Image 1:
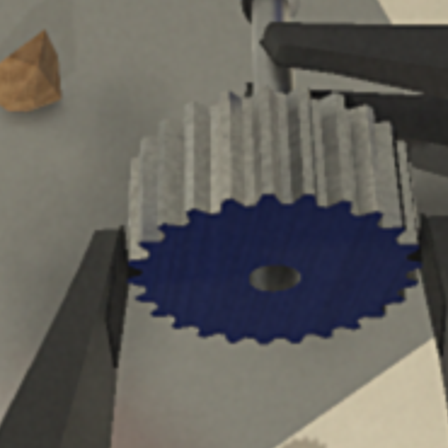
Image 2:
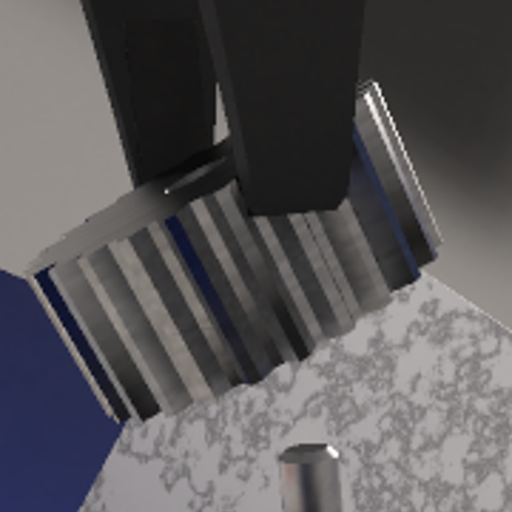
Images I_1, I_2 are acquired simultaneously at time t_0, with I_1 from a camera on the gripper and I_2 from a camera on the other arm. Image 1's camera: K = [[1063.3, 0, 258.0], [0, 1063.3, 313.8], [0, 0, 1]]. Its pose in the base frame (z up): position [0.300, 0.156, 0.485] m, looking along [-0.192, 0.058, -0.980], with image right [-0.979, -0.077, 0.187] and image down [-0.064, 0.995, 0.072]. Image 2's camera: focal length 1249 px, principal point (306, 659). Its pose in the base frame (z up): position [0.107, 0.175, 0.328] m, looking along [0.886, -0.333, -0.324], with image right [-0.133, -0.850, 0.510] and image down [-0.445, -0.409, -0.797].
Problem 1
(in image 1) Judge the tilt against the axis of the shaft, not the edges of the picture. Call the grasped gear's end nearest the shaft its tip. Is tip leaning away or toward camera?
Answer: toward
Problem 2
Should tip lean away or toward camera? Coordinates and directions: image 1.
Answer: away
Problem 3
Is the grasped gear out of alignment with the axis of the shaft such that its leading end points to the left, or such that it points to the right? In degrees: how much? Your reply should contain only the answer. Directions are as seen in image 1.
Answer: 0.1 deg left
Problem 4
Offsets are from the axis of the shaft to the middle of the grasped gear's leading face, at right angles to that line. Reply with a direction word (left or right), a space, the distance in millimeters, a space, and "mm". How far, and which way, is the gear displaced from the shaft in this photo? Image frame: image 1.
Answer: left 1.5 mm
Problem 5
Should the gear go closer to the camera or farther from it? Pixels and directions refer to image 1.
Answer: Closer
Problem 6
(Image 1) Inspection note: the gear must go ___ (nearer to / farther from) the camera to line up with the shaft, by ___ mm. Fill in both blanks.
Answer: Nearer to, 3.0 mm
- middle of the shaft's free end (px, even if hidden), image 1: (276, 116)
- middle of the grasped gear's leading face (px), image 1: (270, 178)
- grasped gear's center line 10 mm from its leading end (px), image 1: (272, 228)
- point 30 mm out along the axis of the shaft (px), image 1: (280, 208)
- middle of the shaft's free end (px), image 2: (307, 447)
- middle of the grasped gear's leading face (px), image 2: (269, 322)
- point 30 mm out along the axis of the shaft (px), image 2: (285, 202)
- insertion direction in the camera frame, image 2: [0.09, 0.93, 0.37]
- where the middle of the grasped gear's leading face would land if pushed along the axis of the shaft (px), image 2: (281, 449)
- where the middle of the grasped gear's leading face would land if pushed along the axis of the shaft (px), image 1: (268, 131)
